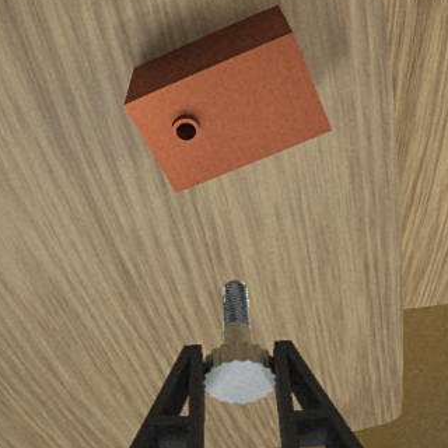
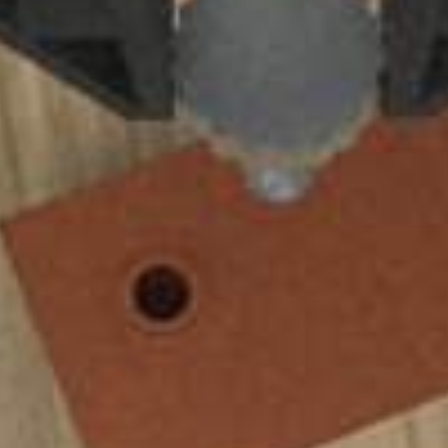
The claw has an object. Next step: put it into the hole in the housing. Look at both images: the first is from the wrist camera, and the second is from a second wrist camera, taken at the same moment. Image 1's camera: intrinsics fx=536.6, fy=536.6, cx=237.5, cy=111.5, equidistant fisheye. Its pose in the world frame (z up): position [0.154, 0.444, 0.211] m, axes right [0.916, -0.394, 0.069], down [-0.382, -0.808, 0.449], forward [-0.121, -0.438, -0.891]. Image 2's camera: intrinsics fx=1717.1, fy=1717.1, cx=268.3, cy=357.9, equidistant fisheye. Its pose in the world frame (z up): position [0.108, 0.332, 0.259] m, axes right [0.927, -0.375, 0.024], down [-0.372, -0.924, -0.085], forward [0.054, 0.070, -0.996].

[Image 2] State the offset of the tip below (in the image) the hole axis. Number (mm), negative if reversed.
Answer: -1
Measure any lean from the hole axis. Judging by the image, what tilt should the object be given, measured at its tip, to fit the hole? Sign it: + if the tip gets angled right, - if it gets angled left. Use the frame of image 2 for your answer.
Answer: -2°
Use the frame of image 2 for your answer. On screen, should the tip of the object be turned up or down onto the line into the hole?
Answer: up
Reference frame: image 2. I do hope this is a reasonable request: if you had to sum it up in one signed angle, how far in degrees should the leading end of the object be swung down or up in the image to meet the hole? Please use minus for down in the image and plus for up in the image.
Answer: +4°
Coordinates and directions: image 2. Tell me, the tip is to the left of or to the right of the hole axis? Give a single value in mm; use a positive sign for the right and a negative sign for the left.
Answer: 13
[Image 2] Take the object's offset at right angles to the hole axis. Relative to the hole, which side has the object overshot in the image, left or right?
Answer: Right
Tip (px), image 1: (235, 288)
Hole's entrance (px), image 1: (186, 131)
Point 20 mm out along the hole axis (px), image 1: (185, 160)
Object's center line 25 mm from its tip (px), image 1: (238, 367)
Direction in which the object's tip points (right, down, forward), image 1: [-0.04, -0.39, 0.92]
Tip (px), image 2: (278, 167)
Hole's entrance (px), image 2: (161, 293)
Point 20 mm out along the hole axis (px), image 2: (155, 272)
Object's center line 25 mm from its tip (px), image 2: (278, 69)
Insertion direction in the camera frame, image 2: [-0.02, 0.09, 1.00]
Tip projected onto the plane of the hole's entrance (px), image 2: (260, 289)
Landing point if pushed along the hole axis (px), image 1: (220, 128)
